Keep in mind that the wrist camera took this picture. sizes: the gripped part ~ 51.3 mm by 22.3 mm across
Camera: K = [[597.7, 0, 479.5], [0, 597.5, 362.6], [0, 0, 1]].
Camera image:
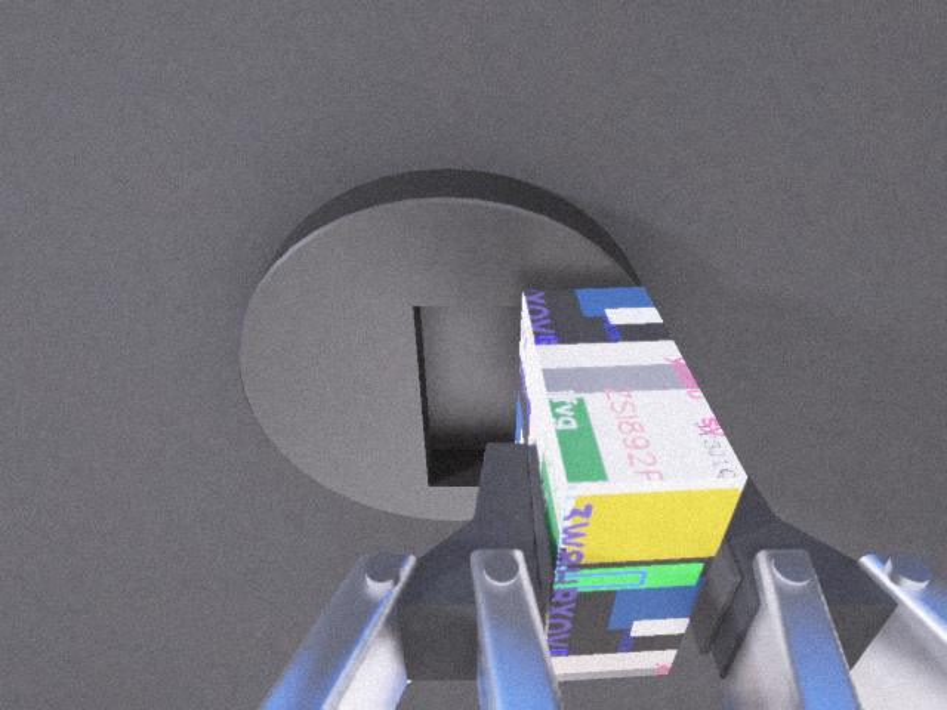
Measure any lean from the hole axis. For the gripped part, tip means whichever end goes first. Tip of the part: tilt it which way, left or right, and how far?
4° to the right
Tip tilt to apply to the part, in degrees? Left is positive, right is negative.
-4°
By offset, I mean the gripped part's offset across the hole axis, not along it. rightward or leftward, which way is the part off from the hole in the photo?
rightward
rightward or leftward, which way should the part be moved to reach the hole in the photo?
leftward
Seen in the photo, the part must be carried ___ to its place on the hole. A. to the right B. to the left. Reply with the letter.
B
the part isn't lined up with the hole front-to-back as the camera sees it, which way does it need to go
back, away from the camera
